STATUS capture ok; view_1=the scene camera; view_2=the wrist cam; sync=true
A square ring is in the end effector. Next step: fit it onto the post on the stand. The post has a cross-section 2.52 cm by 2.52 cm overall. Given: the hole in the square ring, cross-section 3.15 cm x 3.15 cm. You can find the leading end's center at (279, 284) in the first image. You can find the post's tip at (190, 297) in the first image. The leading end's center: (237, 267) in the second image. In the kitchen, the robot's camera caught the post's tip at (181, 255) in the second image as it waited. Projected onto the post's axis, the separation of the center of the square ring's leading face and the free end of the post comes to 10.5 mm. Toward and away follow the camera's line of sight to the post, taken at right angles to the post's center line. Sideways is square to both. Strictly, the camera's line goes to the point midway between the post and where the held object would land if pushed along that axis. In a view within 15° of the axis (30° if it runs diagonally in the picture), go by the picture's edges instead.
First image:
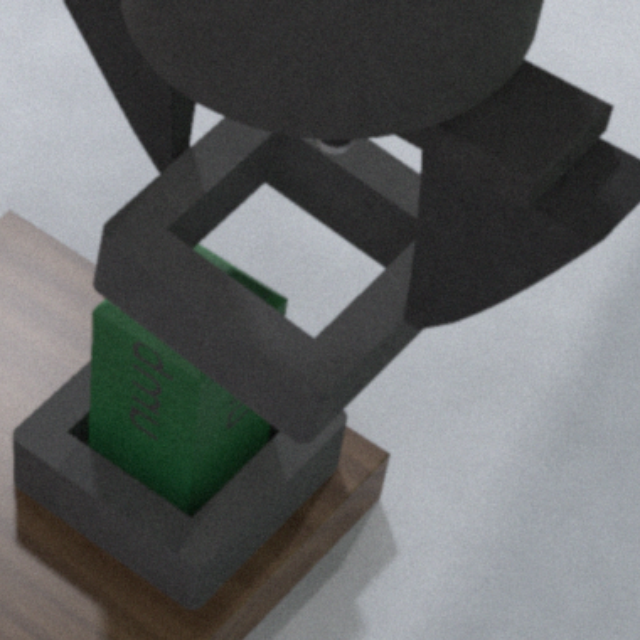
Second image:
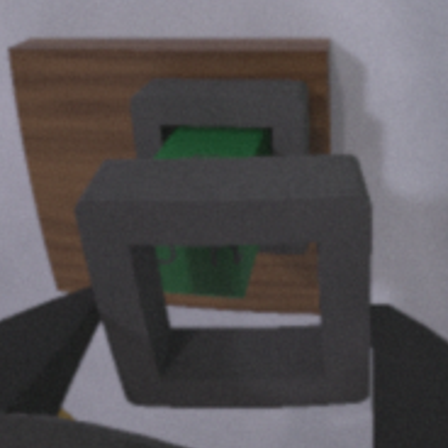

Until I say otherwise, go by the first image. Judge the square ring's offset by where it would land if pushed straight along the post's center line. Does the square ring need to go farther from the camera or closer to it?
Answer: Farther from the camera, by 4.0 mm.
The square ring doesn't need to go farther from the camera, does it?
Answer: Yes, it does.
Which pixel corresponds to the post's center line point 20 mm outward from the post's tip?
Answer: (197, 222)
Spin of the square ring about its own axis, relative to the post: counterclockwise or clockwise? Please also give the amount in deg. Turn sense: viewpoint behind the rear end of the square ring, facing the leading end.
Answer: 0°
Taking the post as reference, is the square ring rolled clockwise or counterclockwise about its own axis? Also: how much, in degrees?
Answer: 0°
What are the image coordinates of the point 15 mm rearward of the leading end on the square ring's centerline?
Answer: (296, 232)
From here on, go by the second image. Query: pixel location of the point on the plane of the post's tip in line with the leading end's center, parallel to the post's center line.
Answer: (246, 239)
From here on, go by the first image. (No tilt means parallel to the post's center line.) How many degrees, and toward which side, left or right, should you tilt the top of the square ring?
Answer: 6 degrees, left
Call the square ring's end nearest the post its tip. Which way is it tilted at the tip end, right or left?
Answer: left
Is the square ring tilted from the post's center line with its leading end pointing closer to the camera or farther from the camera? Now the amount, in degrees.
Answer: Farther, 5°
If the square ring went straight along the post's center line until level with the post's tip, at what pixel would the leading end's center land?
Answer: (274, 322)
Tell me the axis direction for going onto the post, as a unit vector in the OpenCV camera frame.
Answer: [0.05, 0.57, 0.82]
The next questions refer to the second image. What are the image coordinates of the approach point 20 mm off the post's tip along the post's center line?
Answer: (155, 310)
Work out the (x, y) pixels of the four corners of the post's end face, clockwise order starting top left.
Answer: (129, 210), (223, 216), (233, 296), (144, 289)
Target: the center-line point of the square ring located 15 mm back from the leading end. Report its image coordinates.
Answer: (232, 315)
